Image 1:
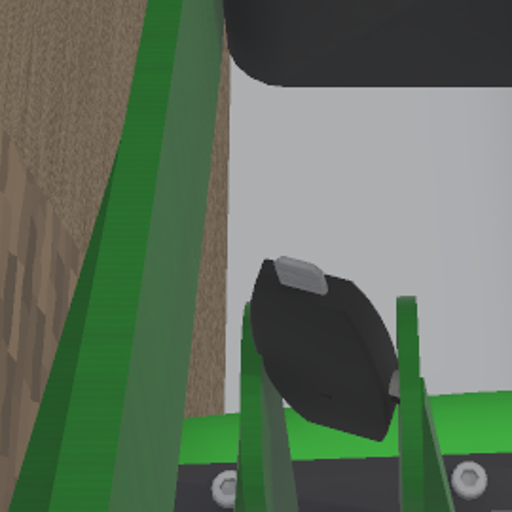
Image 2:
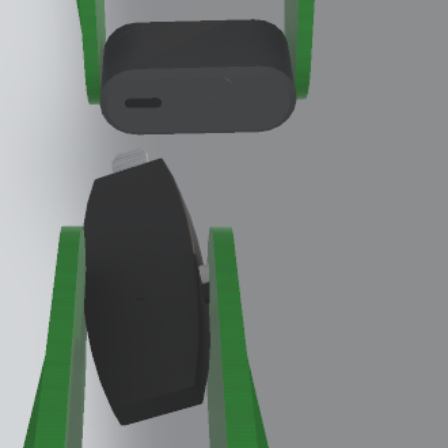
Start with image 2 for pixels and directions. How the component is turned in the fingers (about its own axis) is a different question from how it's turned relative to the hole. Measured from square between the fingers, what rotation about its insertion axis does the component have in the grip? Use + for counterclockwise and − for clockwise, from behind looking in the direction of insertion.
19°
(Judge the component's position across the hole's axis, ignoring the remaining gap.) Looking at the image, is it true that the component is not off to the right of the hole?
Yes
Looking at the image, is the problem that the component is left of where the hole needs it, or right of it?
It's left of it.
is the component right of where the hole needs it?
no
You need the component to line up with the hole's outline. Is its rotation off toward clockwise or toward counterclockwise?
It's off toward counterclockwise.
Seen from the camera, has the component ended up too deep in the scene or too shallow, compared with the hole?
Too shallow
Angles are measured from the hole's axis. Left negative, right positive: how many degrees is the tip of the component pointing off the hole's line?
-6°
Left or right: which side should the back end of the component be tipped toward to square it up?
Left
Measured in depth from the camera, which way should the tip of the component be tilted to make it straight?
Away from the camera
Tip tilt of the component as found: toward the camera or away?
As found, the tip is tilted 6° toward the camera.
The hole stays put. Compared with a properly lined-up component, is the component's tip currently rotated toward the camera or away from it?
The tip is rotated 6° toward the camera.
